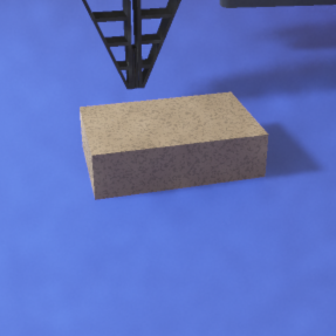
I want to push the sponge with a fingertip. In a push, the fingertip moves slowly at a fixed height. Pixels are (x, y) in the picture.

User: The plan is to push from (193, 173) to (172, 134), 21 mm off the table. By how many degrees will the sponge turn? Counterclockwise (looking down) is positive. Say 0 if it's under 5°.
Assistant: 0
